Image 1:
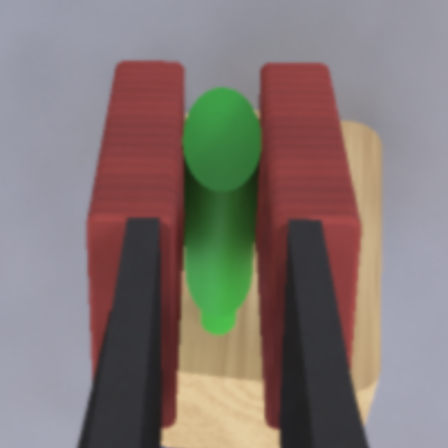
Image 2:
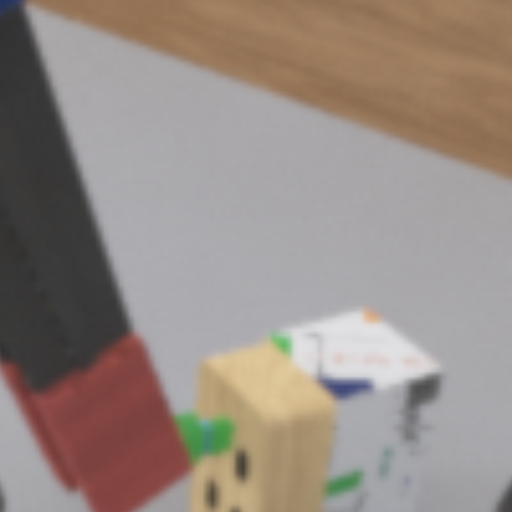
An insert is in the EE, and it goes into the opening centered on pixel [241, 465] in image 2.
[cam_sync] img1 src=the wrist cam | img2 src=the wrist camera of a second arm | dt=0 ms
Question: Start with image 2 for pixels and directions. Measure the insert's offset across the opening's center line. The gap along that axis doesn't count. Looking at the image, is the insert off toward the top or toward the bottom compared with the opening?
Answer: It's off toward the top of the image.
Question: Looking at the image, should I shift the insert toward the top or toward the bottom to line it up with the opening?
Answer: Shift it toward the bottom of the image.
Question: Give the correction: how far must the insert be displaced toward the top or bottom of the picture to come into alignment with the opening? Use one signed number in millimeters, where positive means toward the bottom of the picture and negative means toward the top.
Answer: +7.8 mm
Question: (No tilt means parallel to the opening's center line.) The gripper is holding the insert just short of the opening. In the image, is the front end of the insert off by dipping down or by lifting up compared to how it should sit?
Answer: down
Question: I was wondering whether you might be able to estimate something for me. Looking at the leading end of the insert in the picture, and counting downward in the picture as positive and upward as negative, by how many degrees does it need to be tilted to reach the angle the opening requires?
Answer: -5°
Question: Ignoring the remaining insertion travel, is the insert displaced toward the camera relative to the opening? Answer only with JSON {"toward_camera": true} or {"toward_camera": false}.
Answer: {"toward_camera": true}
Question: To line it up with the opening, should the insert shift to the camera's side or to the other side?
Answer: the other side
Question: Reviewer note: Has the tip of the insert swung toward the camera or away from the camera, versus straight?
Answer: The tip has swung 8° away from the camera.
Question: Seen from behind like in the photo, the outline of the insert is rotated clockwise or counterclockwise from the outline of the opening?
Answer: counterclockwise
